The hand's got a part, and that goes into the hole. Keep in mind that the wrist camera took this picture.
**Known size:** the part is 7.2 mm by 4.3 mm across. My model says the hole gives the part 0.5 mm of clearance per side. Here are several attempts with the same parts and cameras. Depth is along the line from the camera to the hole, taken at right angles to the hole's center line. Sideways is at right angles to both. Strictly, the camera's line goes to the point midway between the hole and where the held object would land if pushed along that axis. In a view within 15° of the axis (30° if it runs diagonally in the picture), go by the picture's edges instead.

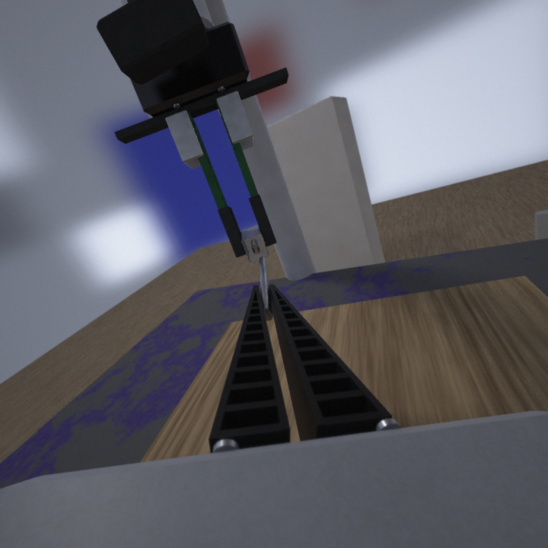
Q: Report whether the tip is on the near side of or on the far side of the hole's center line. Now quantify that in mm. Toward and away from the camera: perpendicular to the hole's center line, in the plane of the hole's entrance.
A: 6.9 mm to the far side
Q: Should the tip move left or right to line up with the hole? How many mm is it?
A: 2.9 mm left
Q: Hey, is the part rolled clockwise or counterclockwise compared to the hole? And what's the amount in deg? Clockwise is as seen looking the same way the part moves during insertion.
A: 4° counterclockwise
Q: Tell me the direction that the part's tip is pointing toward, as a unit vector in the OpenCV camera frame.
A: [-0.06, -0.38, 0.92]

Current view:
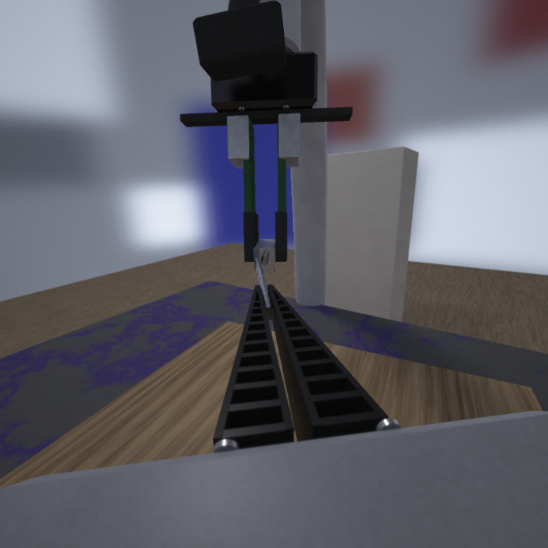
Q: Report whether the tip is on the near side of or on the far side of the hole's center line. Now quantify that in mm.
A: 0.3 mm to the near side
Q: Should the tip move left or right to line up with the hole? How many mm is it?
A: 3.9 mm right
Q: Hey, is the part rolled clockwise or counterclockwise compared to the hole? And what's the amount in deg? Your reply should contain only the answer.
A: 0°
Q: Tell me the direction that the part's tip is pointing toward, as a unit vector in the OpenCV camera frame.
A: [-0.13, -0.36, 0.92]
